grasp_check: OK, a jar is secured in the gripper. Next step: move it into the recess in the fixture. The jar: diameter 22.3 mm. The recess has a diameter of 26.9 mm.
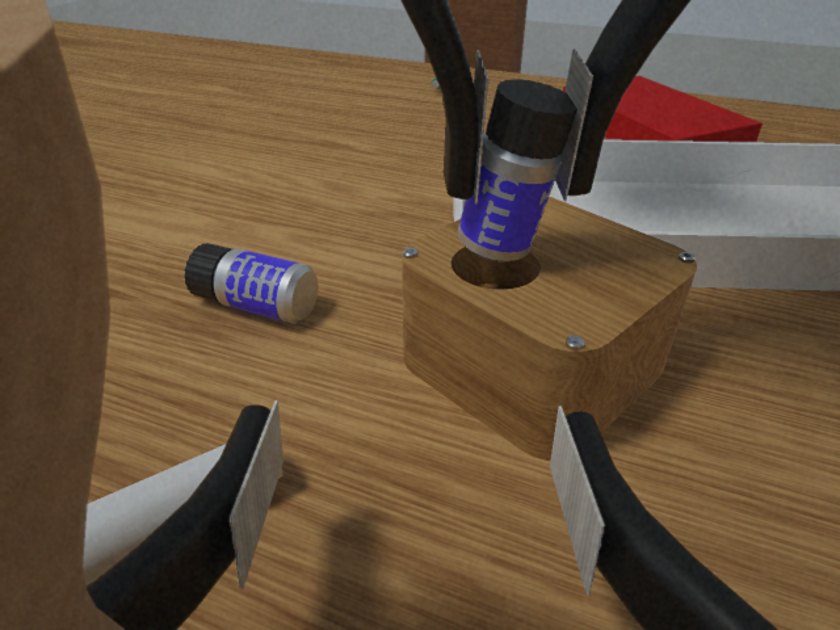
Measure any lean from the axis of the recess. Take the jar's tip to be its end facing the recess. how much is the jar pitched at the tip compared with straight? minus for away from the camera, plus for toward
-2°

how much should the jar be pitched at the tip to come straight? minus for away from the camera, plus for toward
+2°

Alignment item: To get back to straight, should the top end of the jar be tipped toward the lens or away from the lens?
The top end should be tipped 2° away from the lens.

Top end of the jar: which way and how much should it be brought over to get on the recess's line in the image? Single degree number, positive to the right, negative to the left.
-10°

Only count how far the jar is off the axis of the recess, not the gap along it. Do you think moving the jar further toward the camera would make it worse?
No

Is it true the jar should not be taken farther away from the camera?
Yes

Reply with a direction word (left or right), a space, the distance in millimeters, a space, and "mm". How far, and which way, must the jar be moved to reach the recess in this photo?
right 1.5 mm

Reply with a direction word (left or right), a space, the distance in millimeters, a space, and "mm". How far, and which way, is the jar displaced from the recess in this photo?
left 1.5 mm

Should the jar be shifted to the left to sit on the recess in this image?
No
